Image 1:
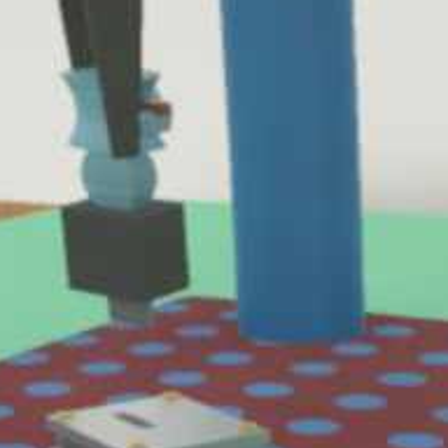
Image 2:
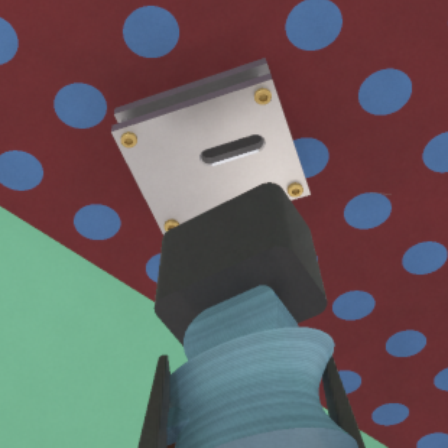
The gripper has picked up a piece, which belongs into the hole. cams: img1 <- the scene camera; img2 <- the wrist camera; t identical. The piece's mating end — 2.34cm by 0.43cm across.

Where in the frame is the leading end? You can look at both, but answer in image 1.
[131, 322]
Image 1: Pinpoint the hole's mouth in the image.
[134, 419]
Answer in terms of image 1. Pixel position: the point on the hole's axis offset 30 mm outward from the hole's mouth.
[132, 344]
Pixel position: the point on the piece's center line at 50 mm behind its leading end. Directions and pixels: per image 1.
[120, 192]
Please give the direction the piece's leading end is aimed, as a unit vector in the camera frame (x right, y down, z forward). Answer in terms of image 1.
[0.10, 0.93, 0.36]
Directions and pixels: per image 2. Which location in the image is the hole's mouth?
[232, 150]
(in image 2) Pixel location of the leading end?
[234, 212]
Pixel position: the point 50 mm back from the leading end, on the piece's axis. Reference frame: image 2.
[240, 319]
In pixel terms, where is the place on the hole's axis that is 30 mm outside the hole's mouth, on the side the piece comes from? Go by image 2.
[240, 197]
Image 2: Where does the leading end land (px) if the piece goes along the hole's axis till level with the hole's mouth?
[224, 149]
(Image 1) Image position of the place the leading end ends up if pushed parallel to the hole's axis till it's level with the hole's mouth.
[134, 421]
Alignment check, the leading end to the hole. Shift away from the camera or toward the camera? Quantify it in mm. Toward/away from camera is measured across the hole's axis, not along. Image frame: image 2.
away, 1.3 mm
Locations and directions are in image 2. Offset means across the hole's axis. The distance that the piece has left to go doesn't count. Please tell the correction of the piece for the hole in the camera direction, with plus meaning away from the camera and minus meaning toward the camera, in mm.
+1.3 mm
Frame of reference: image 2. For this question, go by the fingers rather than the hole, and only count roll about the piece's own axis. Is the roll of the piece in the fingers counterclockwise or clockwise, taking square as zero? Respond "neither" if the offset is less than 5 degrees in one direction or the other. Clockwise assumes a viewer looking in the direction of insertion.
counterclockwise
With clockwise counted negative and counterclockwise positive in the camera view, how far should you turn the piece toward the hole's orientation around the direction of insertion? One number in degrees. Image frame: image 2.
-13°
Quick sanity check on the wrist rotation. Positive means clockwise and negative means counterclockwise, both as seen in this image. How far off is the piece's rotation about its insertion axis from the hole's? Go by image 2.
-13°
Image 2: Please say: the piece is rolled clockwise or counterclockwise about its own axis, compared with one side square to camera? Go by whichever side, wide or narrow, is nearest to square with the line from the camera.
counterclockwise
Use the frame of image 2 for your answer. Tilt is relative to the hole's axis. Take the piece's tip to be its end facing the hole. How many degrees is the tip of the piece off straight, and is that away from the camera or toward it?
5°, away from the camera
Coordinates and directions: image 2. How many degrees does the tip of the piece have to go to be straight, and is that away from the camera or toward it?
5°, toward the camera
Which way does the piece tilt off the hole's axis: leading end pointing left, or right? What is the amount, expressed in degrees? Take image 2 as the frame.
right, 3 degrees
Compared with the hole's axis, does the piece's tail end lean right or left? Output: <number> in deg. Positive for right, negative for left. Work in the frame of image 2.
-3
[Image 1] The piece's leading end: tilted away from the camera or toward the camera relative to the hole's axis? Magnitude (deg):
away, 5 degrees
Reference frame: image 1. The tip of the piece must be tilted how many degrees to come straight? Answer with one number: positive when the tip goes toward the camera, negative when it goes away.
+5°
